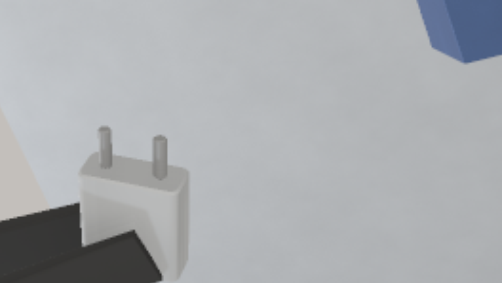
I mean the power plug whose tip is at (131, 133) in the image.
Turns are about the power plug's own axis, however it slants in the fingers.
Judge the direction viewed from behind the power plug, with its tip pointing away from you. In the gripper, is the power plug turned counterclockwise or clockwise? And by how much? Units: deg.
17° counterclockwise
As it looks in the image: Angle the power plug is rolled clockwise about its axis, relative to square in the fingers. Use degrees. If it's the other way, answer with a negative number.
17
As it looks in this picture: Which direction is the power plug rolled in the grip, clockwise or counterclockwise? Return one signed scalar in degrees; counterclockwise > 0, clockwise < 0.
-17
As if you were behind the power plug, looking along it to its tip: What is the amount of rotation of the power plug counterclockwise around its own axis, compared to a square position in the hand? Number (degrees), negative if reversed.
17
